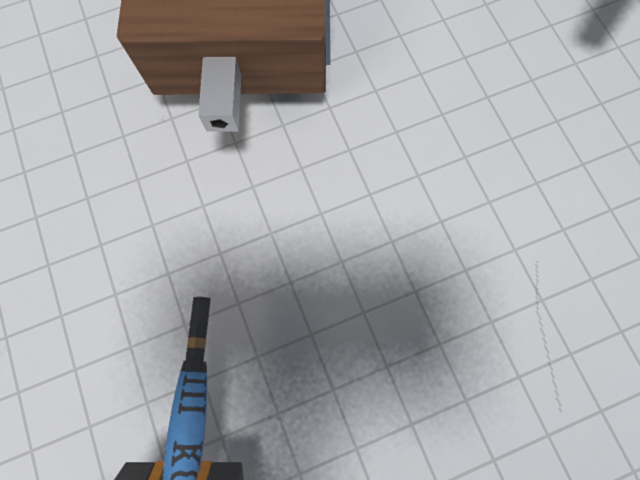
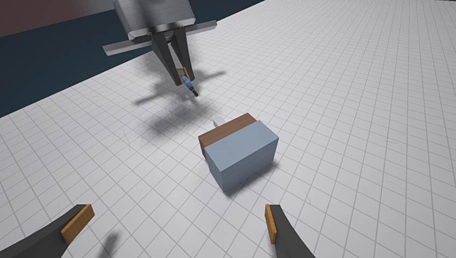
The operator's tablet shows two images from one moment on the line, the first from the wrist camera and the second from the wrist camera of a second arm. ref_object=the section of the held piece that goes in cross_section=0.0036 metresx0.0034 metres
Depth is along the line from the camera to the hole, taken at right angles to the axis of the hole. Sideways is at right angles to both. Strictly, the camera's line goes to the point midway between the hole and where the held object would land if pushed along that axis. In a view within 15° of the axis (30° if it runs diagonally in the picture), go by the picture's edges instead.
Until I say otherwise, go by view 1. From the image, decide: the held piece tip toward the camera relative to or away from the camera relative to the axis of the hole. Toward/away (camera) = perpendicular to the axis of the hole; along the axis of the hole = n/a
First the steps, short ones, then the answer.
View 1: tip at (202, 297), hole at (219, 123)
View 2: tip at (196, 95), hole at (216, 120)
Let g be the gap along the axis, d the offset away from view 1's camera, and s the offset to the right in view 1
s ≈ -1.0 mm
In view 1 it looks 34.8 mm out along the axis: 0.88 g + 0.47 d = 34.8
In view 2 it looks 32.6 mm out along the axis: 0.76 g - 0.65 d + 0.11 s = 32.6
Solving: g = 40.9 mm, d = -2.5 mm
So: Toward
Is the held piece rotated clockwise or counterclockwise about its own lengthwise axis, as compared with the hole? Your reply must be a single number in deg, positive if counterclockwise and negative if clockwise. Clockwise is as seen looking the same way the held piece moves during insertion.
+15
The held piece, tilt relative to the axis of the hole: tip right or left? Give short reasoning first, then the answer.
Tip at (202, 297)
30 mm back along its center line: (183, 458)
If it were straight, that would be at (191, 458)
The difference has a component of 8.5 px left
At about 5.58 px/mm, that's 8.5 / 5.58 = 1.5 mm
Its back end leans asin(1.5 / 30) = 3° that way, so its tip points right
So: Right
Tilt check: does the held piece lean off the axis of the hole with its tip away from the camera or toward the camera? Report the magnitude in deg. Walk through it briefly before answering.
Tip at (202, 297)
30 mm back along its center line: (183, 458)
If it were straight, that would be at (191, 458)
The difference has a component of 0.4 px toward the camera
At about 0.8 px/mm, that's 0.4 / 0.8 = 0.5 mm
Its back end leans asin(0.5 / 30) = 1° that way, so its tip points away from the camera
So: Away, 1°
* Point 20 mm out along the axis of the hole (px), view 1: (213, 205)
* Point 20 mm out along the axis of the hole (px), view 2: (206, 108)
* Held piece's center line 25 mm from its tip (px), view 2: (188, 83)
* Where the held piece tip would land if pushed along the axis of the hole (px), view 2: (216, 118)
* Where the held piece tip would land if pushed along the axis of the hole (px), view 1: (214, 117)
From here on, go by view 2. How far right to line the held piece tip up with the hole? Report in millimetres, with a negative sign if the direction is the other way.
-1.5
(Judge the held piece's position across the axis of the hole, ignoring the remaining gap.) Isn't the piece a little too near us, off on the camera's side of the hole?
Yes
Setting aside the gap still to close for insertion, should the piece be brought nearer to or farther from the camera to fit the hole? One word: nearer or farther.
farther
